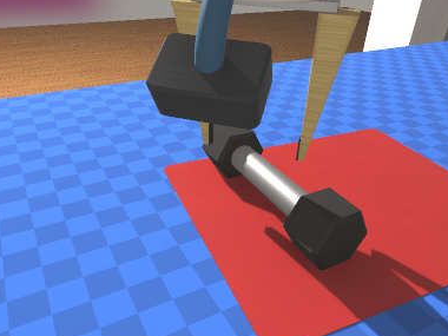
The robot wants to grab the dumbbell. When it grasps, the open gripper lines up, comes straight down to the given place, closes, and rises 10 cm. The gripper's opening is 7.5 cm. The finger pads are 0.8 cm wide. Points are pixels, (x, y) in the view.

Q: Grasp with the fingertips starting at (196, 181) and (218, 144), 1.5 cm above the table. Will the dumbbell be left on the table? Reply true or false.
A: true
